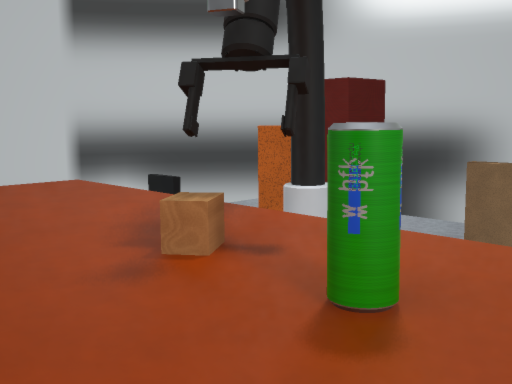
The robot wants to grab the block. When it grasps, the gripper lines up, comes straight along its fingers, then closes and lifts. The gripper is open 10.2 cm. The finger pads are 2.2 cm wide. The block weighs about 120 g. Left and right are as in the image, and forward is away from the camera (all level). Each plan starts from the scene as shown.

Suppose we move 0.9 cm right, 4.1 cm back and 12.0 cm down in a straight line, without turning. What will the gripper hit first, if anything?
The block

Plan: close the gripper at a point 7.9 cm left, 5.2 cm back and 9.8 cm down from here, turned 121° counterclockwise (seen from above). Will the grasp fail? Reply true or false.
true

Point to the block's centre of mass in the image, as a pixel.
(193, 222)

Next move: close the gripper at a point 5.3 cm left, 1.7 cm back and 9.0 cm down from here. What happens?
It's held firmly, and lifts cleanly.

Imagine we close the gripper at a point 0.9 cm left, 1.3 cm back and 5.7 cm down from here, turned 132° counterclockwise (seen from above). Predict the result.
The fingers miss it, and close on air.

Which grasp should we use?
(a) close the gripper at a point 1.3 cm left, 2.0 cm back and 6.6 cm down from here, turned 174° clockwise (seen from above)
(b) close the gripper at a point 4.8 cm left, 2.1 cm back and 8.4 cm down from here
(b)

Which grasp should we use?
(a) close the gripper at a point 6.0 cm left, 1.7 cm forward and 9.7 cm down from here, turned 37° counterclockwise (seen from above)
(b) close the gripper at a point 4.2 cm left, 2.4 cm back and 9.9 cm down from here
(b)

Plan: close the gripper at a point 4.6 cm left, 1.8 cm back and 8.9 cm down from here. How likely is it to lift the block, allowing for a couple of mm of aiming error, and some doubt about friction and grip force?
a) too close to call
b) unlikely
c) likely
c

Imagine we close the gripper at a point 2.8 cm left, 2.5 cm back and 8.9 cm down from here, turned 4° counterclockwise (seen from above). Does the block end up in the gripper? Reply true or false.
true

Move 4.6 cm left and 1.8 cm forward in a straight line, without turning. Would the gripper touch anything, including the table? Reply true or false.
false

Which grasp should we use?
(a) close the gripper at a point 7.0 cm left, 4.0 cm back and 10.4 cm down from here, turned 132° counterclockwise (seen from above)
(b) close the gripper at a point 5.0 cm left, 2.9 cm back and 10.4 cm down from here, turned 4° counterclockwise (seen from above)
(b)
